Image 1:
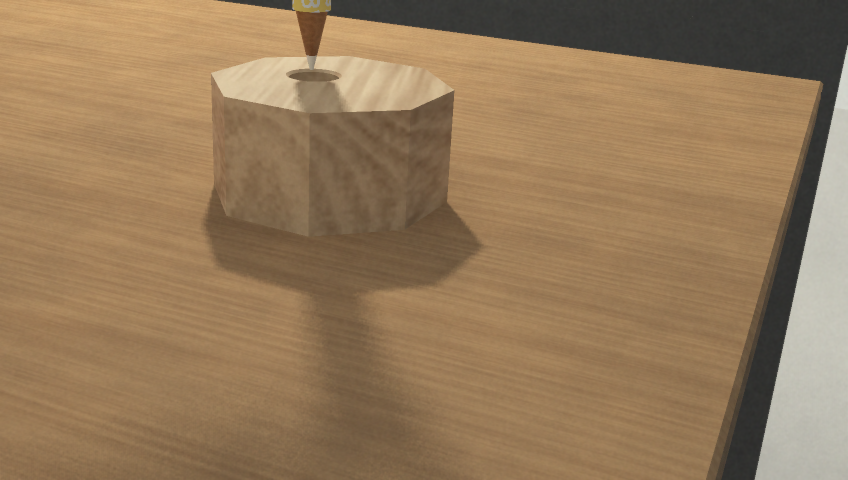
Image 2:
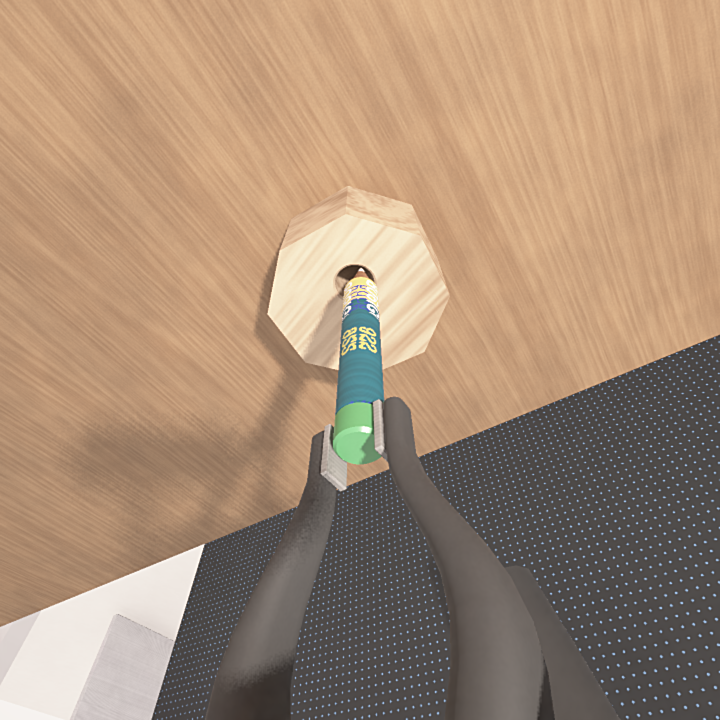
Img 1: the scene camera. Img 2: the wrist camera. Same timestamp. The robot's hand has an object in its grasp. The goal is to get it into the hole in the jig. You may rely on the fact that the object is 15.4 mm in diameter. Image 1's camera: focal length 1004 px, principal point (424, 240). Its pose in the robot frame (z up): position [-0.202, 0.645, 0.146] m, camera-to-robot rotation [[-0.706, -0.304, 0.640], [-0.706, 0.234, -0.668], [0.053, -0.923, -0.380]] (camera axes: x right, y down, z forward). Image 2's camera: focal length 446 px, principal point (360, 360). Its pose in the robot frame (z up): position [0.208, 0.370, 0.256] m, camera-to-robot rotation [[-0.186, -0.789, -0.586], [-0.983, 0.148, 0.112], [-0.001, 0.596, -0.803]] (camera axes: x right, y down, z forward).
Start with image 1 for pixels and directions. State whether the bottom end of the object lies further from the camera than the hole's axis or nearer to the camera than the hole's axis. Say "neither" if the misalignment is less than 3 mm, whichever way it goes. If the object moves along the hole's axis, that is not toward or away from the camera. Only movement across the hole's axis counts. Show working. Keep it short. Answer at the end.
Image 1: leading end at (311, 69), hole at (313, 74)
Image 2: leading end at (361, 269), hole at (354, 284)
Let g be the gap along the axis, d the offset away from image 1's camera, and s the offset to the right in image 1
s ≈ -1.0 mm
In image 1 it looks 2.1 mm out along the axis: 0.97 g + 0.23 d = 2.1
In image 2 it looks -7.1 mm out along the axis: 0.45 g - 0.79 d + 0.4 s = -7.1
Solving: g = 0.1 mm, d = 8.6 mm
=> further
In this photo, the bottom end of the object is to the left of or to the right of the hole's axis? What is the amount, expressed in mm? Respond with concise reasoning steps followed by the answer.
Leading end at (311, 69), hole at (313, 74)
Gap along the axis ≈ 0.2 mm
Pushed straight in, it lands at (311, 70)
Its miss has a component of 2.4 px to the left
Scale that way ≈ 2.49 px/mm
Offset = 2.4 / 2.49 = 1.0 mm
=> 1.0 mm left
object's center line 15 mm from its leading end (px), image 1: (311, 32)
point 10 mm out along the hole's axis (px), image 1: (314, 50)
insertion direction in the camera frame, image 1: [-0.05, 0.92, 0.38]
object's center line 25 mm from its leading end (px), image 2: (360, 293)
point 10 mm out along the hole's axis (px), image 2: (354, 293)
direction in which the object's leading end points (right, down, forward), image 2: [0.00, -0.59, 0.81]
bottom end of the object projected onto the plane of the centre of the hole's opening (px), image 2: (361, 269)
